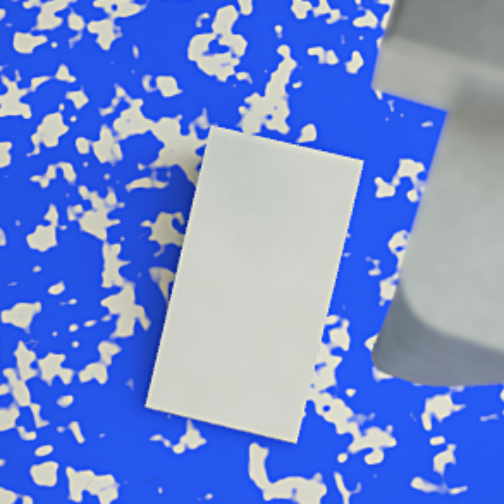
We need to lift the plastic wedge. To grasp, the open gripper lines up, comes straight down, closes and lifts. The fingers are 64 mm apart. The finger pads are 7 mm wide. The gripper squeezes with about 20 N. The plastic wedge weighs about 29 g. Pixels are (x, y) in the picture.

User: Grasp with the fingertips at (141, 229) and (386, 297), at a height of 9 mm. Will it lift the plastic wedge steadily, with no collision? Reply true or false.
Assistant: true
